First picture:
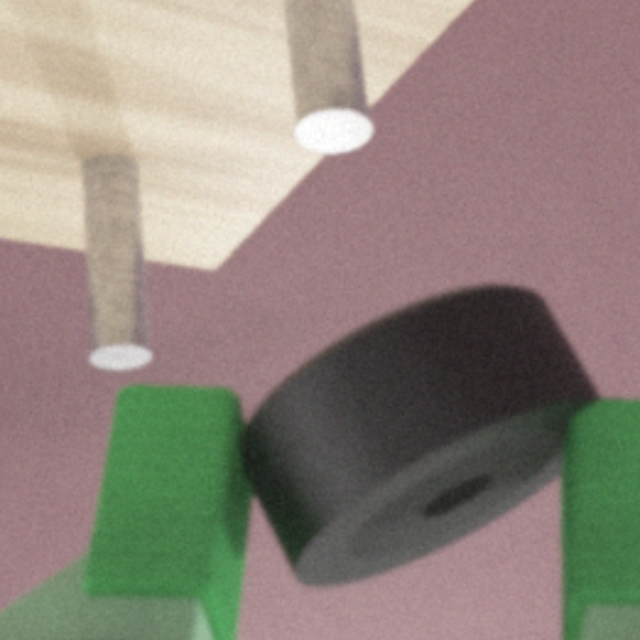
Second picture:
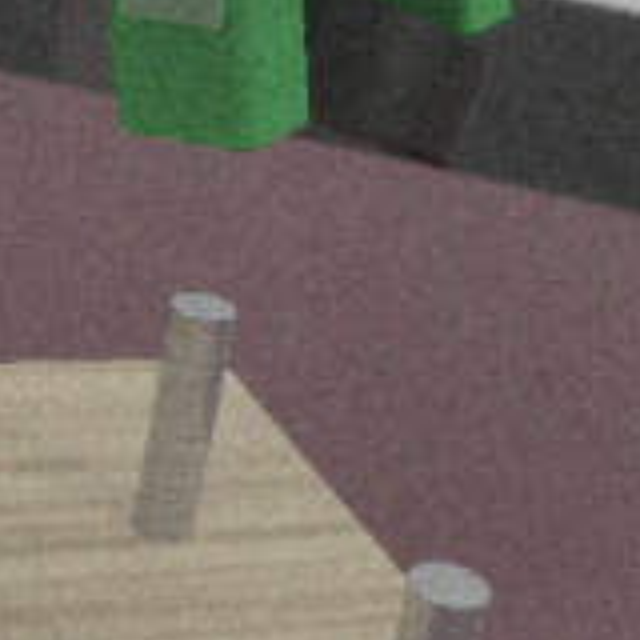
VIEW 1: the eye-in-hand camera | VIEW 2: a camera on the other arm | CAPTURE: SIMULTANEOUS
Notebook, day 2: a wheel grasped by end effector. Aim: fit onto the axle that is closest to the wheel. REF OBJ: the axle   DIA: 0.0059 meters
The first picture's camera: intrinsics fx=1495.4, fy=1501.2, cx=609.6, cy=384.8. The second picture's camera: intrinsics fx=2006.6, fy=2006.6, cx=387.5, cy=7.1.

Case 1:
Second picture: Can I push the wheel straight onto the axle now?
No. Tilt the wheel's tail end 11 degrees to the left and 17 degrees toward the viewer, pivoting on its leading end. Shift the wheel 6 mm to the left and 1 mm away from the viewer. Then guide it straight on.
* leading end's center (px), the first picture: [392, 378]
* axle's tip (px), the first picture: [334, 131]
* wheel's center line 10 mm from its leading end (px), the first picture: [451, 486]
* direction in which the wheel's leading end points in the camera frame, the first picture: [-0.49, -0.83, 0.26]
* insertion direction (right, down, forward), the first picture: [-0.16, -0.92, 0.35]
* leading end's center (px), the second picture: [306, 117]
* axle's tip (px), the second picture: [204, 306]
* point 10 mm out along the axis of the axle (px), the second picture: [224, 203]
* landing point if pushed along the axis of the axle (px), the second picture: [265, 321]
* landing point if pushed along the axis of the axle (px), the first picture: [366, 162]
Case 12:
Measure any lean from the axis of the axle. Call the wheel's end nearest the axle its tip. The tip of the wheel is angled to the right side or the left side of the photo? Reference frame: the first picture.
It is angled to the left side.
